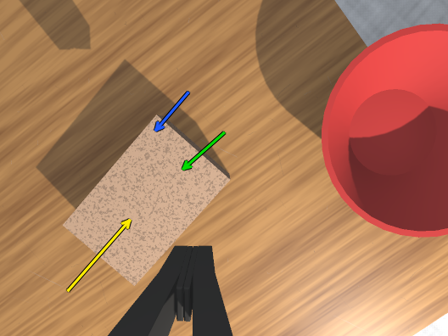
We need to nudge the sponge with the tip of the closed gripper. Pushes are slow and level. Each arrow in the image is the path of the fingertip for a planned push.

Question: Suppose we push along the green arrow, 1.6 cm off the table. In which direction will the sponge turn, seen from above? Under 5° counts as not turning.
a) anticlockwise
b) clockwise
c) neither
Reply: c
